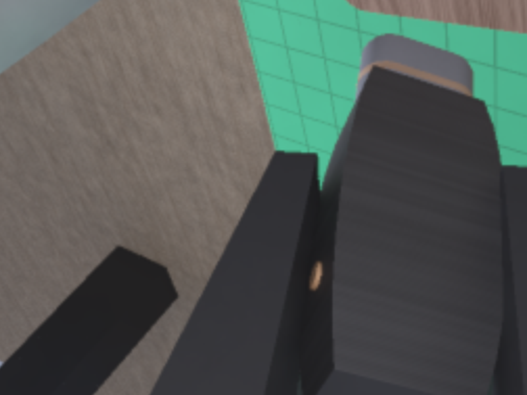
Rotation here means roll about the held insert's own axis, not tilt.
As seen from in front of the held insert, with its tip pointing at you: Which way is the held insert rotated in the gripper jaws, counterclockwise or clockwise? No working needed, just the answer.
Counterclockwise
